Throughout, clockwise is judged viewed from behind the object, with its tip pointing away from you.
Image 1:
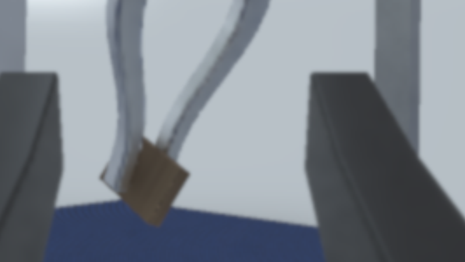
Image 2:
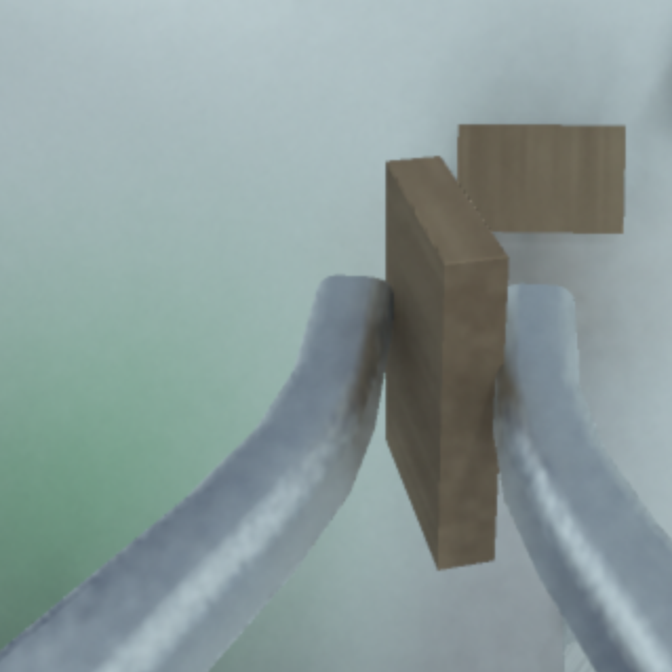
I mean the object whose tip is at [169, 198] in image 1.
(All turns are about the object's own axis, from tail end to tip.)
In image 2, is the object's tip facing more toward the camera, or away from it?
away

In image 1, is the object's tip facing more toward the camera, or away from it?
toward

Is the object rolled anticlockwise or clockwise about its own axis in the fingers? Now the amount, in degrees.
19 degrees anticlockwise

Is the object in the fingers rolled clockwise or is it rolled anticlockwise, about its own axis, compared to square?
anticlockwise
